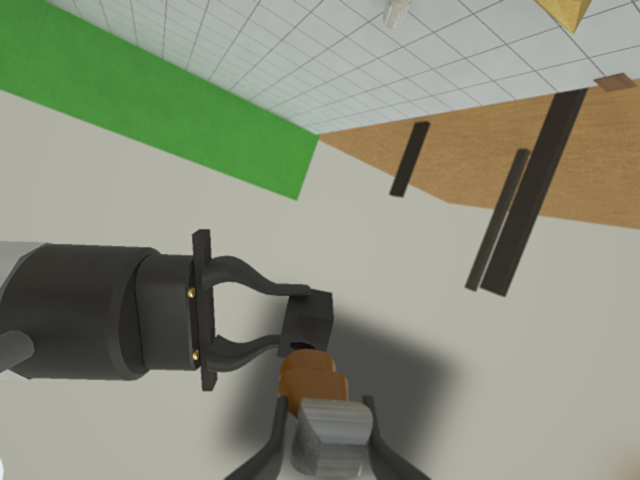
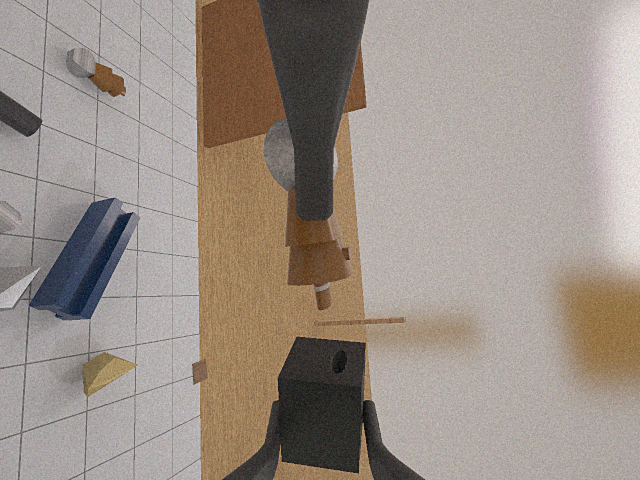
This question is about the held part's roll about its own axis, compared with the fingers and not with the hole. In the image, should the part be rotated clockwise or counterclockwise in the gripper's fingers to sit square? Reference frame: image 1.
counterclockwise

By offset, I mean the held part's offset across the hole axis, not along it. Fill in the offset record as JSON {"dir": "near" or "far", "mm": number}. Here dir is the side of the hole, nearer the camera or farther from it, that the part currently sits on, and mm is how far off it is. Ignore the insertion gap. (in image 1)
{"dir": "near", "mm": 4.5}

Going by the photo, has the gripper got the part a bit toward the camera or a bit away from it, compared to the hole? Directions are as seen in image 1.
A bit toward the camera, 4.5 mm.

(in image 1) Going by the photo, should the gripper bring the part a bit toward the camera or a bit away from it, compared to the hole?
A bit away from the camera, 4.5 mm.

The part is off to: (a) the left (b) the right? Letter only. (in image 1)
b

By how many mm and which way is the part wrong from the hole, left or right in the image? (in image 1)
1.3 mm right

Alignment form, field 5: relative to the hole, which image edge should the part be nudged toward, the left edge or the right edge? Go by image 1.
Left edge

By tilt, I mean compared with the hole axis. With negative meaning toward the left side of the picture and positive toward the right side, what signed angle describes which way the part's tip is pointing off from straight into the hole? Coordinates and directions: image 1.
-12.5°

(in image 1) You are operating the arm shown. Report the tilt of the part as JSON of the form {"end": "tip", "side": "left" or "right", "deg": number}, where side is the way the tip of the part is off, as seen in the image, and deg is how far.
{"end": "tip", "side": "left", "deg": 12.5}

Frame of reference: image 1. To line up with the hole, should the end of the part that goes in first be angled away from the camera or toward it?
toward

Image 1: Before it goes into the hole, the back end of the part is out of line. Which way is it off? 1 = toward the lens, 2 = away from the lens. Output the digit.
1

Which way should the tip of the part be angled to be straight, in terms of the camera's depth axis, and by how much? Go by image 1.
Toward the camera, 8.9°
